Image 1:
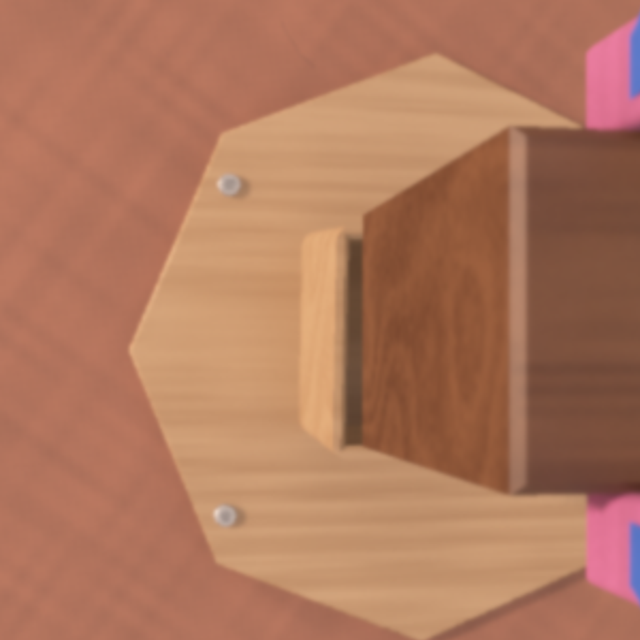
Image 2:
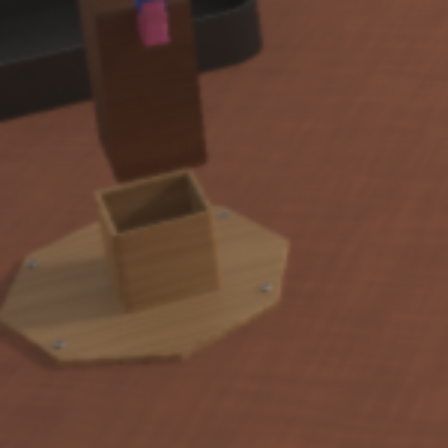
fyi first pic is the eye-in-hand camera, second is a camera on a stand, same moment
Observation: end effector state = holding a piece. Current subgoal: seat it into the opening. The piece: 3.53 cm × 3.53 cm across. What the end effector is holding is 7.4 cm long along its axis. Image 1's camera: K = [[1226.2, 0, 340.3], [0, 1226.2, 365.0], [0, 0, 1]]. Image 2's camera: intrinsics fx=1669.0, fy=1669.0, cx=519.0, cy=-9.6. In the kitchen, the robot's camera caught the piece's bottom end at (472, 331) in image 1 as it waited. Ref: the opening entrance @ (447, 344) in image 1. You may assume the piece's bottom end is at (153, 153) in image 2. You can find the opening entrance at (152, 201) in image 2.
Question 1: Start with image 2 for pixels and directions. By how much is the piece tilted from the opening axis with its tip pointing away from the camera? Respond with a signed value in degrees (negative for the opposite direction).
4
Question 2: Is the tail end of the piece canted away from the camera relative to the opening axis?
no
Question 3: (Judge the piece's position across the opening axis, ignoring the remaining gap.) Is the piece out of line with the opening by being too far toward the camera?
Yes
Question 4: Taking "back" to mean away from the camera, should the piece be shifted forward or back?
back
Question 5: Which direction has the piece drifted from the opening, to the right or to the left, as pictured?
It has drifted to the right.
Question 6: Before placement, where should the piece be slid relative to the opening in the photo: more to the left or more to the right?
It should be slid more to the left.
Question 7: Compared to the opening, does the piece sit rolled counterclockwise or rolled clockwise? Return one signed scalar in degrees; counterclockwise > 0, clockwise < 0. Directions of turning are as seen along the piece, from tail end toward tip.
0
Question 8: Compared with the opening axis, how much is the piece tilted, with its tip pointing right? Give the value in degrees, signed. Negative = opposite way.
-1
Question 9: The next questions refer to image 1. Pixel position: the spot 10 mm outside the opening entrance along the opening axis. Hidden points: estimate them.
(464, 347)
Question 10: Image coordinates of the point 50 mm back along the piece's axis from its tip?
(595, 320)
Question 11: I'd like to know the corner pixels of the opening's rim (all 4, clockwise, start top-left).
(349, 238), (548, 243), (541, 445), (345, 446)
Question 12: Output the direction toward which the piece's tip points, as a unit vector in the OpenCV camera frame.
[-0.18, 0.00, 0.98]
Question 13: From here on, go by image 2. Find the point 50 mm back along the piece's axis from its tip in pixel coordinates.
(138, 43)
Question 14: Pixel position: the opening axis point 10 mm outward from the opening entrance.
(149, 179)
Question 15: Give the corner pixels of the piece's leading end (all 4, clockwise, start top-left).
(102, 143), (183, 125), (204, 164), (120, 184)
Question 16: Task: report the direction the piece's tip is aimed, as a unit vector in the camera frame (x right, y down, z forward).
[0.01, 0.89, 0.45]
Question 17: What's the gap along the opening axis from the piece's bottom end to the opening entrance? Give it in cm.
2.25 cm
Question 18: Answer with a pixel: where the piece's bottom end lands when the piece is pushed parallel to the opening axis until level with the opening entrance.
(160, 203)
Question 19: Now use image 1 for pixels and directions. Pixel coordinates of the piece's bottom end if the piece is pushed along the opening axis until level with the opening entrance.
(433, 325)
